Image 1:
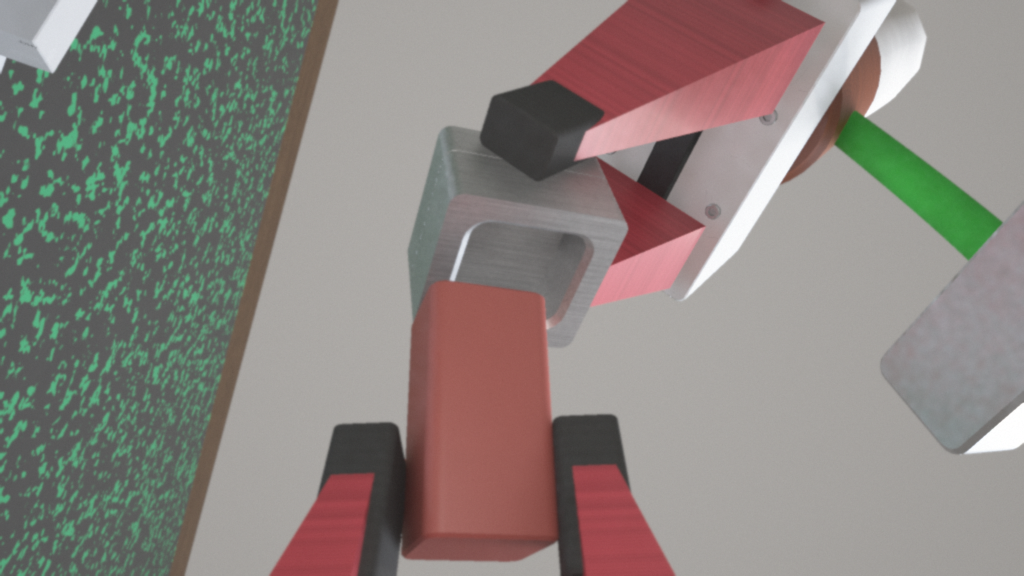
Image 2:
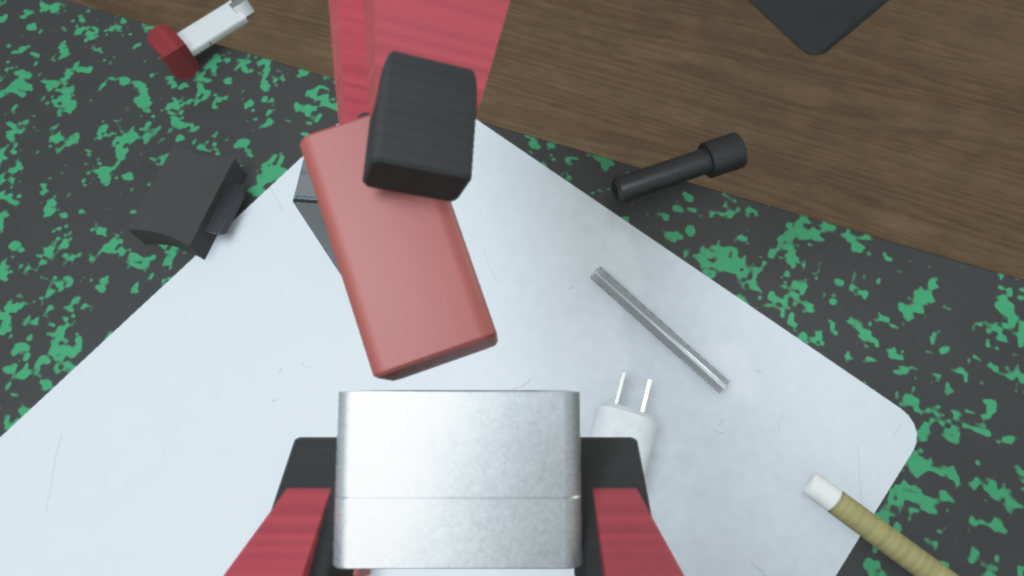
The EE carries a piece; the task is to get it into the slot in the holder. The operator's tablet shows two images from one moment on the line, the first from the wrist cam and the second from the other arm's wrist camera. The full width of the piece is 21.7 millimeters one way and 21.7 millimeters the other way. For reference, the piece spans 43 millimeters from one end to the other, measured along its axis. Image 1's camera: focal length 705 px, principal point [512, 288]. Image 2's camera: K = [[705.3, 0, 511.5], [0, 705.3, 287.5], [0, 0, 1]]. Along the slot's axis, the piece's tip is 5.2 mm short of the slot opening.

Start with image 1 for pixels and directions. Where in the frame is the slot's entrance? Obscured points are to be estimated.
[517, 279]
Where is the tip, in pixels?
[475, 312]
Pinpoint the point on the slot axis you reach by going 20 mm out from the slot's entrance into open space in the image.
[535, 354]
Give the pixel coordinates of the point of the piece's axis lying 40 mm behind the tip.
[477, 529]
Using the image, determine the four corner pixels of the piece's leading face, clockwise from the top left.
[435, 278], [545, 293], [510, 340], [411, 328]
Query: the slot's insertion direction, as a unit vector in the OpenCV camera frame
[-0.15, -0.66, 0.73]
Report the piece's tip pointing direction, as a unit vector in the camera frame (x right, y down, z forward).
[-0.03, -0.87, 0.49]
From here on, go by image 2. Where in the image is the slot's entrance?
[466, 390]
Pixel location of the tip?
[440, 360]
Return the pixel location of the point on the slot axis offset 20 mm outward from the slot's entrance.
[467, 271]
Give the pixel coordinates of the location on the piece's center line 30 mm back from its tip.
[389, 205]
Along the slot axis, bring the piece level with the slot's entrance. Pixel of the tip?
[440, 390]
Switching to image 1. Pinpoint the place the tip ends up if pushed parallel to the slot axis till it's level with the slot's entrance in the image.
[472, 293]
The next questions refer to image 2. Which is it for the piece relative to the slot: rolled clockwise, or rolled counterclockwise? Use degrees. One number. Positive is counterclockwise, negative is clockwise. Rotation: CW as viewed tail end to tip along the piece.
1
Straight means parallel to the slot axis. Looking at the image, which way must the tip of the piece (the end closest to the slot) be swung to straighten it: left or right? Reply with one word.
left
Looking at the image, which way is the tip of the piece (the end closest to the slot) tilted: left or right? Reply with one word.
right
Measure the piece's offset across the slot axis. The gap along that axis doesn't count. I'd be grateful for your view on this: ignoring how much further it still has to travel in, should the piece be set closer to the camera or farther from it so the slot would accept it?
closer
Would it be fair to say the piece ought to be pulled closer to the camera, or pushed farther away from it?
pulled
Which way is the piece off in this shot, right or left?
It's off to the left.
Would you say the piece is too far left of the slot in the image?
Yes
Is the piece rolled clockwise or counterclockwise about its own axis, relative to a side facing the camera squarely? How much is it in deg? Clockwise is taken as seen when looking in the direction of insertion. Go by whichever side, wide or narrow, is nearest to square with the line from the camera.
Clockwise, 4°
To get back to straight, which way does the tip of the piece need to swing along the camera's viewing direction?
Away from the camera
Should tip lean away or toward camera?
away
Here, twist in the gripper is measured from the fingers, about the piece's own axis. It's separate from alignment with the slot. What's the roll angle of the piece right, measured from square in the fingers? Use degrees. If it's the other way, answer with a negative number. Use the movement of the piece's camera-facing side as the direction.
-20
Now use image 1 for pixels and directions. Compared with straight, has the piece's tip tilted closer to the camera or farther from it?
Closer to the camera.
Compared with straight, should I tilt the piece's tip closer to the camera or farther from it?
Farther from the camera.
